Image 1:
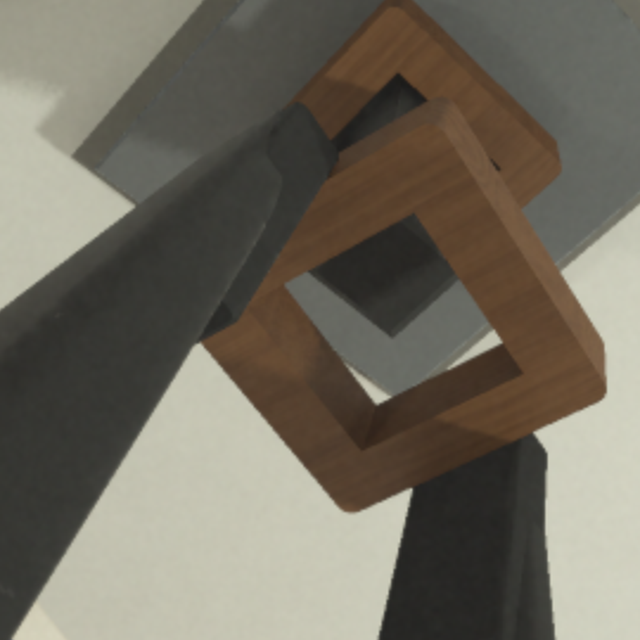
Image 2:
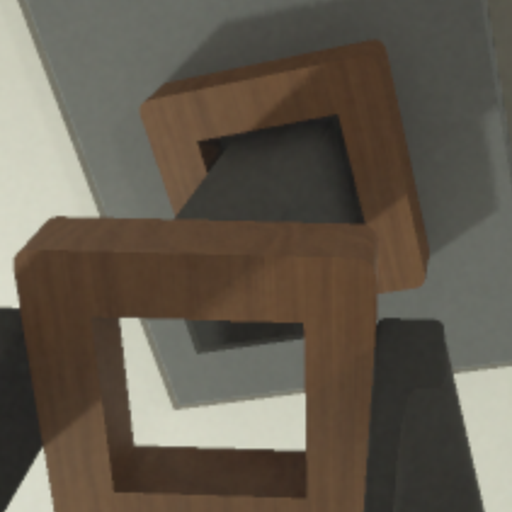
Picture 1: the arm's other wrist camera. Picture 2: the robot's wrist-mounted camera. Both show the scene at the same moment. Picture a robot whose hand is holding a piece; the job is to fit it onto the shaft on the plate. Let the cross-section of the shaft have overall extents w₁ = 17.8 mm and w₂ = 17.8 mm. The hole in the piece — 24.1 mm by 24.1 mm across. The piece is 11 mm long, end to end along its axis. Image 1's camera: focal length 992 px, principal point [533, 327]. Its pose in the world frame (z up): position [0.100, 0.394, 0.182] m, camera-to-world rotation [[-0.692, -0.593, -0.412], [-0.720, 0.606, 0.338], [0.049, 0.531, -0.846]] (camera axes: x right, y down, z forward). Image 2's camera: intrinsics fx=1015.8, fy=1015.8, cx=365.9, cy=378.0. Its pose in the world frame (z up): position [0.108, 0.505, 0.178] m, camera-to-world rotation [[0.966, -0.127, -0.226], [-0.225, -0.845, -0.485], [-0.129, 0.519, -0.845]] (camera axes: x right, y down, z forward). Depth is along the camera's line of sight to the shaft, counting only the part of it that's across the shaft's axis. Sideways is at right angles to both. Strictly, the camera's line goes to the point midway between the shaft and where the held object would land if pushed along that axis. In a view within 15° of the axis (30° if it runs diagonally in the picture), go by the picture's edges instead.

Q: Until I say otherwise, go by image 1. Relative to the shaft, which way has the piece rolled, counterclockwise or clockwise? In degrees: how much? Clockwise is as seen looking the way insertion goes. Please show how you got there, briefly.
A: Across its leading end, its midline runs from [308, 170] to [481, 411]
Matched to the shaft, that would run from [280, 192] to [508, 394]
So it's rolled about 14° clockwise
Final answer: clockwise, 14°
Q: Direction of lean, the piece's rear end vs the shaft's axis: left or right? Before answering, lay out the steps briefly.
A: Leading end at [400, 298]
10 mm back along its center line: [387, 336]
If it were straight, that would be at [394, 340]
The difference has a component of 8.0 px left
At about 8.36 px/mm, that's 8.0 / 8.36 = 1.0 mm
Its rear end leans asin(1.0 / 10) = 6° that way, so its leading end points right
Final answer: left
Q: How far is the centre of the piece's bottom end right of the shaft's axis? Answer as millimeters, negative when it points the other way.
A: +2.3
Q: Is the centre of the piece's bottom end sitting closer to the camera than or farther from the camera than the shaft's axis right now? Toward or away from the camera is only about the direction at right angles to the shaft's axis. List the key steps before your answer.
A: Image 1: leading end at [400, 298], shaft at [386, 271]
Image 2: leading end at [218, 368], shaft at [233, 296]
Let g be the gap along the axis, d the offset away from image 1's camera, and s the offset to the right in image 1
s ≈ 2.3 mm
In image 1 it looks 3.3 mm out along the axis: 0.49 g + 0.87 d - 0.01 s = 3.3
In image 2 it looks 9.0 mm out along the axis: 0.51 g - 0.2 d + 0.84 s = 9.0
Solving: g = 12.6 mm, d = -3.3 mm
Final answer: closer
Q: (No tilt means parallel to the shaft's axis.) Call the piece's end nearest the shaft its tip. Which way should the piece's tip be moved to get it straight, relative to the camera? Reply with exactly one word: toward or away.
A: toward
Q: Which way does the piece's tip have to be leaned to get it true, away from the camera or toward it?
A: Toward
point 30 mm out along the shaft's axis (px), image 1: [367, 395]
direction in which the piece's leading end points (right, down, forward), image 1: [0.04, -0.48, 0.87]
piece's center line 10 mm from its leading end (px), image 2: [205, 408]
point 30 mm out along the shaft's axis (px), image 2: [168, 417]
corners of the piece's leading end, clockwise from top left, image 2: [41, 215], [378, 223], [373, 501], [82, 492]
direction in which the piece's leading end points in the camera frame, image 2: [0.04, -0.48, 0.87]
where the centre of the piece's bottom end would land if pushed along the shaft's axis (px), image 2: [242, 321]
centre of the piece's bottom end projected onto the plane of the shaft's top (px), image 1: [406, 253]
